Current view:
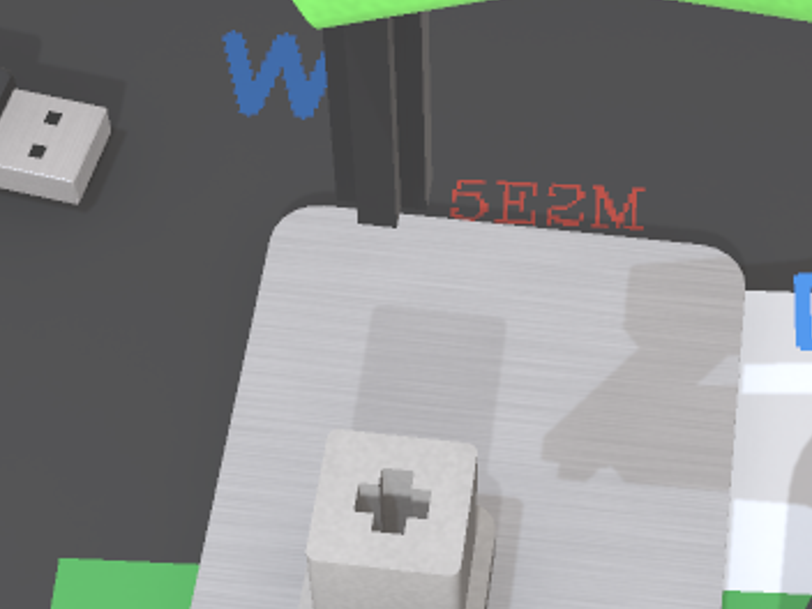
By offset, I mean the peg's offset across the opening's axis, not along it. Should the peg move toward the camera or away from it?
away

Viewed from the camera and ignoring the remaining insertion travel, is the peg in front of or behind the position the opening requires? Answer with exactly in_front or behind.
in_front

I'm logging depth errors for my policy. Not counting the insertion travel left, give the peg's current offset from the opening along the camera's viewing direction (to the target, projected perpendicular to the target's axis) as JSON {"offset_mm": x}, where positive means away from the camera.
{"offset_mm": -2.3}

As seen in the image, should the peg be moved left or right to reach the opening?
Left

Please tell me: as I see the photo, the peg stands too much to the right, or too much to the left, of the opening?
Too much to the right
